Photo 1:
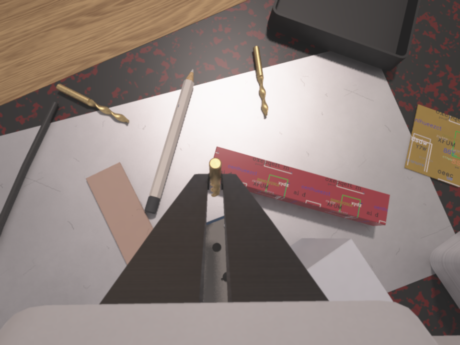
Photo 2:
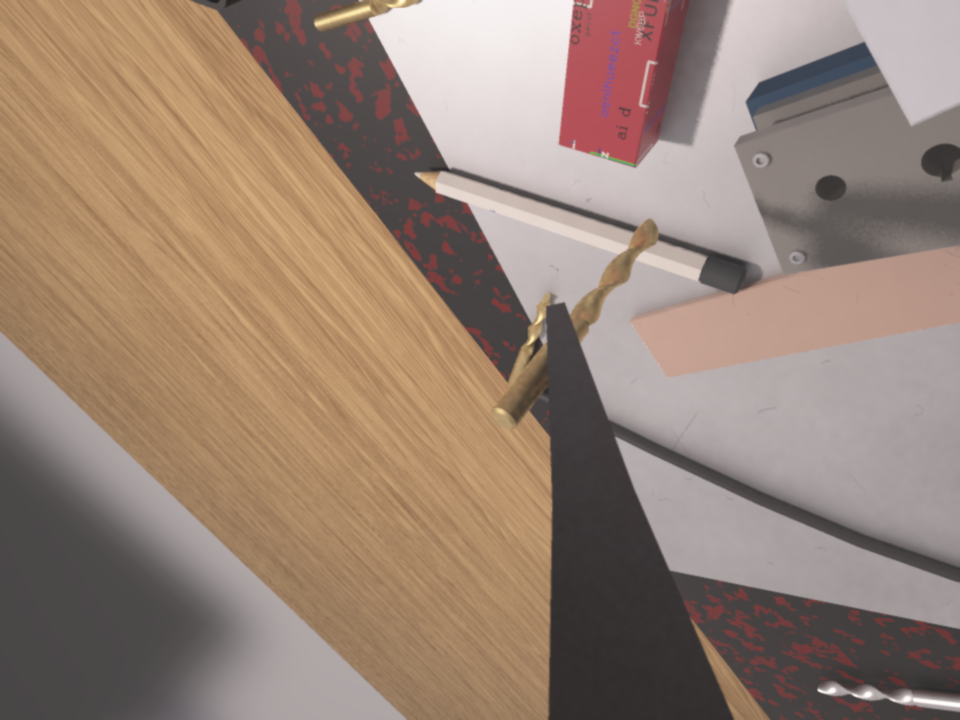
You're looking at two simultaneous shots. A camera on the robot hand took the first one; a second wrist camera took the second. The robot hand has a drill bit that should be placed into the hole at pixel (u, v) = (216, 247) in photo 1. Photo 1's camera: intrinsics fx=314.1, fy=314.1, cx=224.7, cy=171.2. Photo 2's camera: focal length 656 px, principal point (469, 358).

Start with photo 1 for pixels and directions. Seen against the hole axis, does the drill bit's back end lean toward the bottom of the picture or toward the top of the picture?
Up
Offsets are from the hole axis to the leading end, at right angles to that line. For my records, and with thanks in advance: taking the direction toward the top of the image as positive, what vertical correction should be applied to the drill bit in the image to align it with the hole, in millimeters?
-38 mm
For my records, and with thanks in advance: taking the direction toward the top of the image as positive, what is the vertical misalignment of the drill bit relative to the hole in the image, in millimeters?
+38 mm
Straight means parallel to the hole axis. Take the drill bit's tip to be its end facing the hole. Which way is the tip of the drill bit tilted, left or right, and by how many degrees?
Right, 3 degrees
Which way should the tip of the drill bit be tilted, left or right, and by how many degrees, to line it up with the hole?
Left, 3 degrees
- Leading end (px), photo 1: (215, 194)
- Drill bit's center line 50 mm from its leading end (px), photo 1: (215, 175)
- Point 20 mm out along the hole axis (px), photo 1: (218, 248)
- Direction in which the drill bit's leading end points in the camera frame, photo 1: [-0.03, 0.28, 0.96]
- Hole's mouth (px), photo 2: (830, 188)
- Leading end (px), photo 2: (652, 228)
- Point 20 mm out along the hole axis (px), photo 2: (812, 229)
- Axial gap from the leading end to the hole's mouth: 22 mm
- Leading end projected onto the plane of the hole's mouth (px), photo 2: (681, 188)
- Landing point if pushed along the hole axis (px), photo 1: (213, 198)
